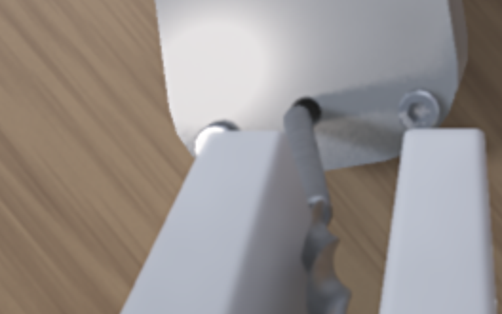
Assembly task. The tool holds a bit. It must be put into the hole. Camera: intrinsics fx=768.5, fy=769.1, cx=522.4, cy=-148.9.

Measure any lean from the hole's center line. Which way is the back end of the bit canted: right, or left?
It's canted right.

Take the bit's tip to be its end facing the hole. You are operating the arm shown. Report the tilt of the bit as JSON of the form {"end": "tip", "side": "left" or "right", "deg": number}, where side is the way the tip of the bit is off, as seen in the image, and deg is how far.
{"end": "tip", "side": "left", "deg": 20}

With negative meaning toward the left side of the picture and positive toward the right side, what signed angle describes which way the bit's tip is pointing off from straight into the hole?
-20°

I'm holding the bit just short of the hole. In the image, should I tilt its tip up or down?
Down
